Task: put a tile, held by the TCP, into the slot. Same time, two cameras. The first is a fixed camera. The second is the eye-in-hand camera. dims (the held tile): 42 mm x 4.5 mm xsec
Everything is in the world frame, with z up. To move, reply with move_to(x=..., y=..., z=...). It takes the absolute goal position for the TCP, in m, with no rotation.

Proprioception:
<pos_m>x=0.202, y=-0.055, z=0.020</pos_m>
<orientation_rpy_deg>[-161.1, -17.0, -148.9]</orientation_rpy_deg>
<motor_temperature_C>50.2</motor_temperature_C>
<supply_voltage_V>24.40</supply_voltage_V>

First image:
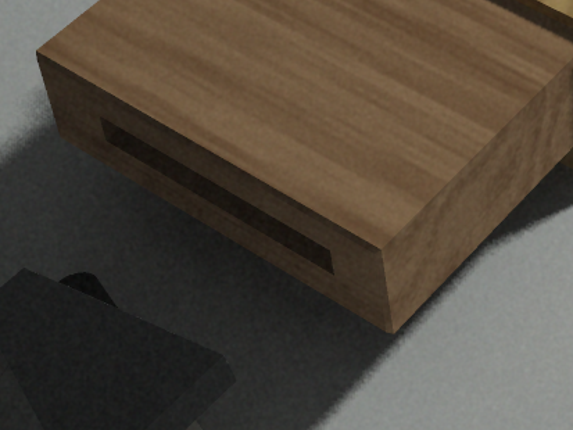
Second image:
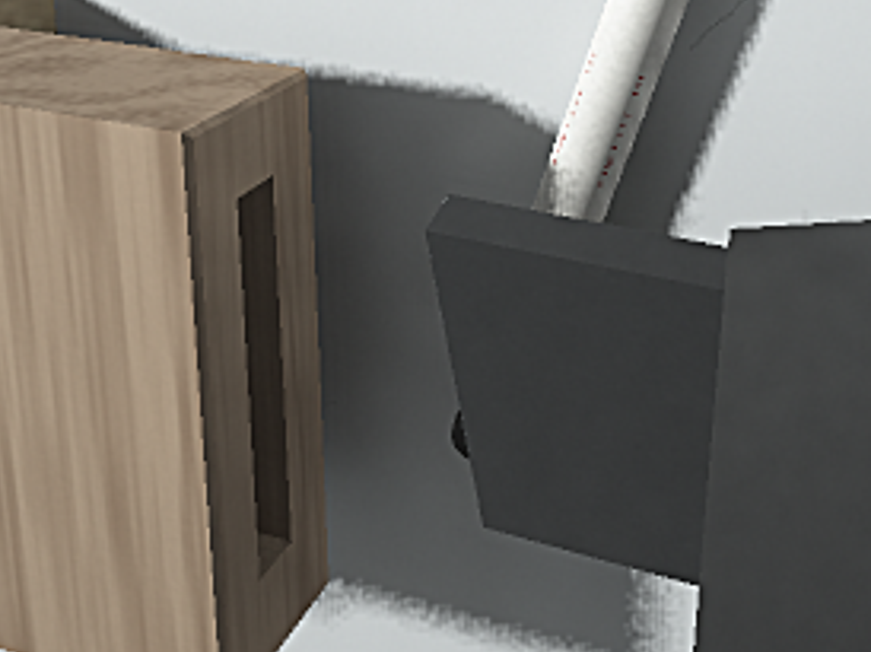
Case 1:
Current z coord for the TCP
0.020 m
